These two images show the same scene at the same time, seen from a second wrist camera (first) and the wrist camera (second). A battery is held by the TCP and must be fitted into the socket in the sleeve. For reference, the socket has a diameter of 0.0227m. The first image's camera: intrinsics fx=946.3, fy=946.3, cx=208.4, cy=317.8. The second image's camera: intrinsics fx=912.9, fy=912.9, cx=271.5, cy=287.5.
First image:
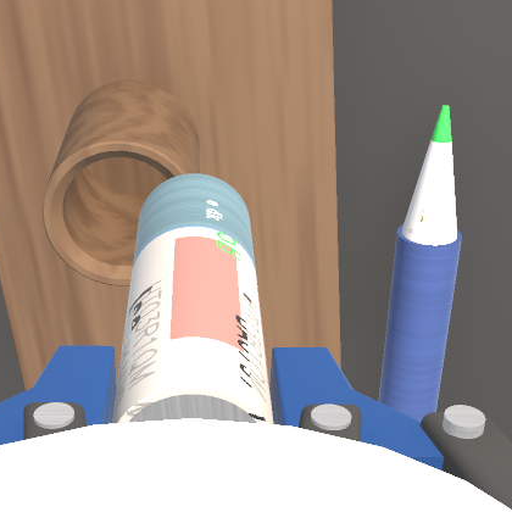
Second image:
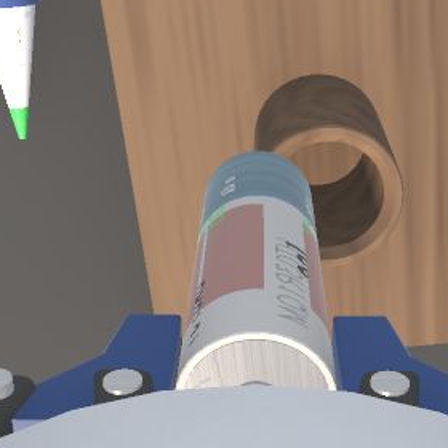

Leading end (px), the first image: (194, 225)
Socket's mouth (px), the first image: (121, 217)
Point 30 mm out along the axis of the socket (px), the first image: (108, 292)
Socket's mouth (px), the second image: (328, 199)
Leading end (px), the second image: (258, 201)
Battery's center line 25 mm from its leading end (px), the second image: (257, 255)
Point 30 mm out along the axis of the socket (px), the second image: (340, 263)
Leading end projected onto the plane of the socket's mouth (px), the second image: (258, 196)
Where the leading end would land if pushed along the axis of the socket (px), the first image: (194, 219)

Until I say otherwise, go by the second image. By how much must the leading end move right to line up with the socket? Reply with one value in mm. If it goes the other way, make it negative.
+14
